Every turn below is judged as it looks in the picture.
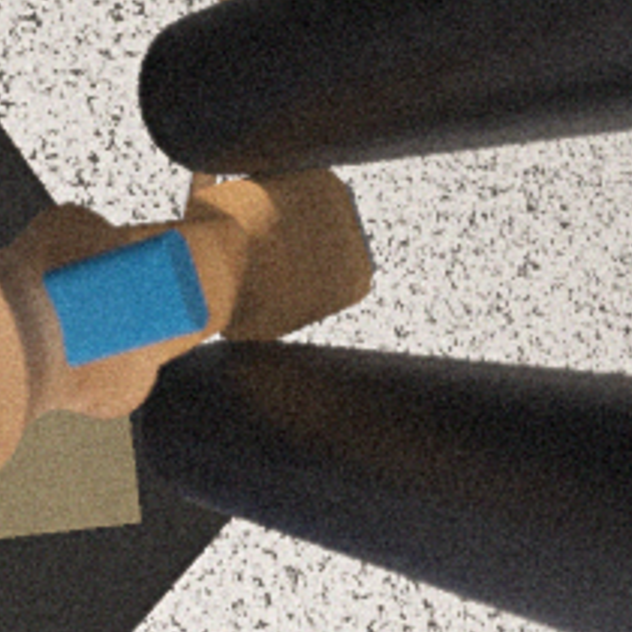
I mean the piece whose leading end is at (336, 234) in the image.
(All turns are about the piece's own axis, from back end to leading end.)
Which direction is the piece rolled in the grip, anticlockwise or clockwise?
anticlockwise
